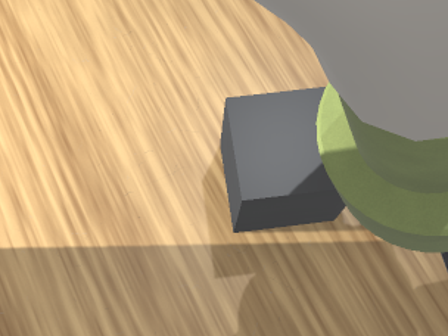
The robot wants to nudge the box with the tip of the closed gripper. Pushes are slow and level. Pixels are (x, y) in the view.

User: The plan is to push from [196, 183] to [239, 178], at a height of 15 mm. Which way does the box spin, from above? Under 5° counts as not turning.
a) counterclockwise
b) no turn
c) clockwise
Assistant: b
